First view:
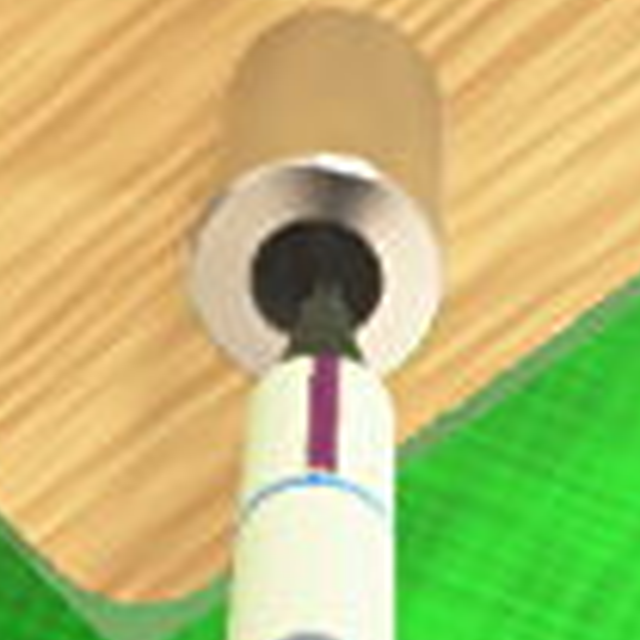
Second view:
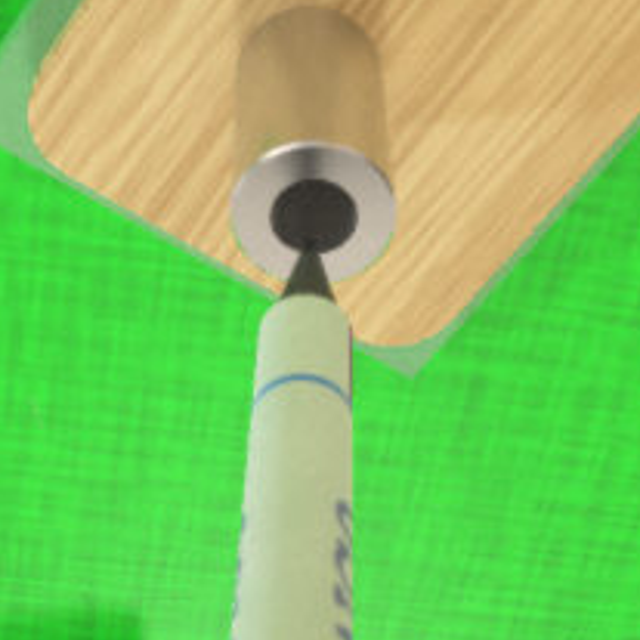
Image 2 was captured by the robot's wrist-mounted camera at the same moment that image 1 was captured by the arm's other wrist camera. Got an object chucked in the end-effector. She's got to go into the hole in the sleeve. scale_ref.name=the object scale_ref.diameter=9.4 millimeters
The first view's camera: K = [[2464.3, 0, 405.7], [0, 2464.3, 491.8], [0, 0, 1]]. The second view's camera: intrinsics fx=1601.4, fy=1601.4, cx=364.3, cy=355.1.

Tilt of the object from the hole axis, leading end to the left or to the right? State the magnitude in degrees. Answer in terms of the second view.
Right, 2°
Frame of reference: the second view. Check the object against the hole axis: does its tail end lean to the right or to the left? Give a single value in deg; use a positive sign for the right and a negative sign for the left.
-2
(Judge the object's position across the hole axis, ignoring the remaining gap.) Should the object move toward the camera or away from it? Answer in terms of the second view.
toward
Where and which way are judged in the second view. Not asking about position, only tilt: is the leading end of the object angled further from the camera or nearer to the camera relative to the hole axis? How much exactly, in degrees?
Further, 4°
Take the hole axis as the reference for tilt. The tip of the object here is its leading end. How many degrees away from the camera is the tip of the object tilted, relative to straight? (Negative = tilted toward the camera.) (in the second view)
4°
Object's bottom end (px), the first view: (326, 276)
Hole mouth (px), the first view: (316, 281)
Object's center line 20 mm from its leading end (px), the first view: (320, 421)
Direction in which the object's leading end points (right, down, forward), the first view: [-0.01, -0.54, 0.84]
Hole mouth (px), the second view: (313, 217)
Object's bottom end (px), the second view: (310, 241)
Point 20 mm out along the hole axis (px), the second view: (317, 320)
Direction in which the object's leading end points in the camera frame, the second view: [-0.01, -0.54, 0.84]
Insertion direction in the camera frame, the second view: [-0.04, -0.59, 0.81]
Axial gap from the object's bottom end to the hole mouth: 2.4 mm
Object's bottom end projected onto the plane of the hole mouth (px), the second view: (309, 229)
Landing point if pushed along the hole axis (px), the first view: (327, 263)
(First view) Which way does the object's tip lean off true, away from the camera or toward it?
Toward
